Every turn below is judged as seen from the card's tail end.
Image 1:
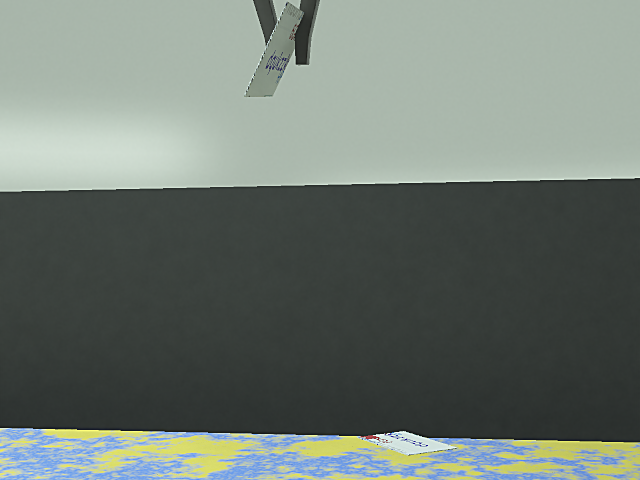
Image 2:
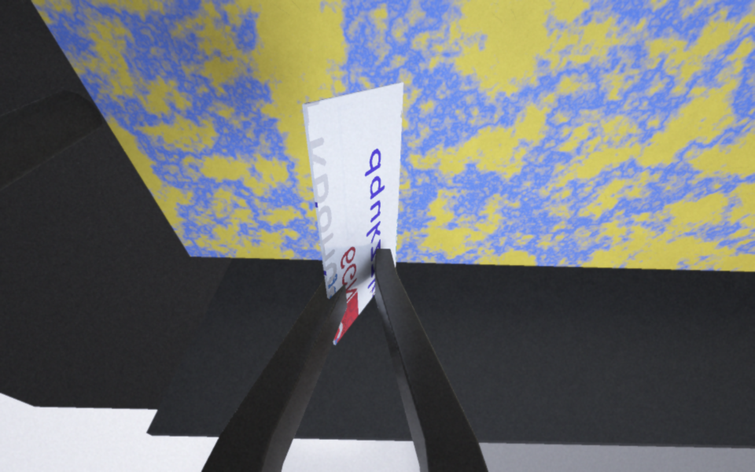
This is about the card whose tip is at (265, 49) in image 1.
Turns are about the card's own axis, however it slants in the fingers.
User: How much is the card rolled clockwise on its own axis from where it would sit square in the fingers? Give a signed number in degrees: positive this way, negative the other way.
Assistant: -28
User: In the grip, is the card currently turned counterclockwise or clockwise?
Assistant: Counterclockwise
